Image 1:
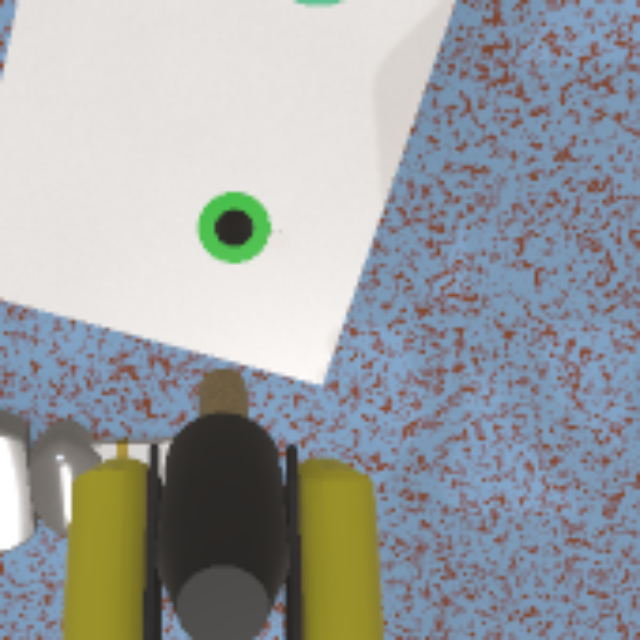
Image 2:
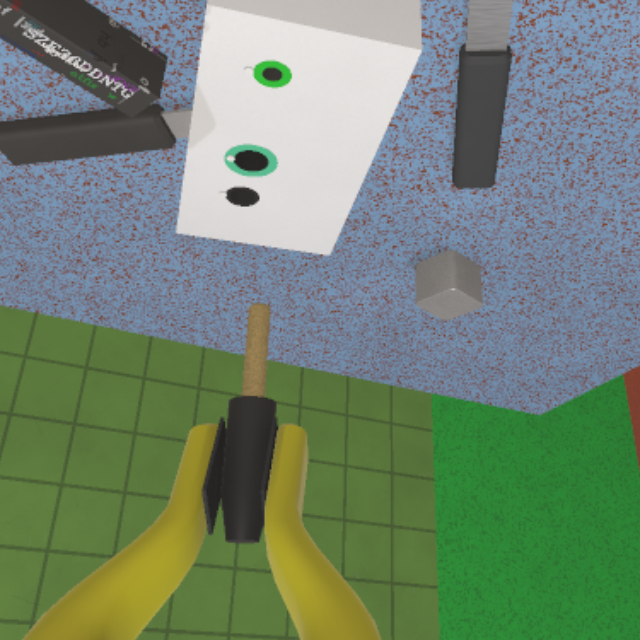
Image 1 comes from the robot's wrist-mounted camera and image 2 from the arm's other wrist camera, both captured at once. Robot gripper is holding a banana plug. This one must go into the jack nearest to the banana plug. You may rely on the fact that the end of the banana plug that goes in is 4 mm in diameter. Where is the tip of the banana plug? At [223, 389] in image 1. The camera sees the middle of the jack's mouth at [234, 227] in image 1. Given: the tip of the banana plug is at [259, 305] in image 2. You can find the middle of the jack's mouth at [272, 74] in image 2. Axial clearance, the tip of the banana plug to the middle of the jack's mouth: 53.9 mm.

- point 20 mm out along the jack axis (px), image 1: [235, 289]
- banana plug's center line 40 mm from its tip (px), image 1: [222, 603]
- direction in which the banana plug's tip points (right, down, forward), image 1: [0.00, -0.41, 0.91]
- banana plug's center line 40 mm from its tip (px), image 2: [242, 537]
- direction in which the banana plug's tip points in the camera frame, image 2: [0.00, -0.89, 0.45]
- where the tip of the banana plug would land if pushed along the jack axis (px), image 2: [280, 86]
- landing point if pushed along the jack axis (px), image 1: [223, 195]

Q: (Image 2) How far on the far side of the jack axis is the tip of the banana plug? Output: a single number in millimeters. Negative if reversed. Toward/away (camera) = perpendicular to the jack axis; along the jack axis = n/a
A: 4

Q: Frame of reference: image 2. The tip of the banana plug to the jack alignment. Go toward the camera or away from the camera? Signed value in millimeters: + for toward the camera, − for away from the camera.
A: 4

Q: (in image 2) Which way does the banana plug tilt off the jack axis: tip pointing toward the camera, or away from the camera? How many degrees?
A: toward, 6°

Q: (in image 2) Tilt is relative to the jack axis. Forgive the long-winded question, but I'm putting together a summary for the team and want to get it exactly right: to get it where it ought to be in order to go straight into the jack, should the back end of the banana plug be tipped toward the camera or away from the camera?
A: Toward

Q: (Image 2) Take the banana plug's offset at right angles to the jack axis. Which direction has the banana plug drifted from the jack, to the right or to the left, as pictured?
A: It has drifted to the right.

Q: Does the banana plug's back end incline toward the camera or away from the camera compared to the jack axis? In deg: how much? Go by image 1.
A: toward, 6°

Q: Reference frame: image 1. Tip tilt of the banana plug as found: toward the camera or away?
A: As found, the tip is tilted 6° away from the camera.
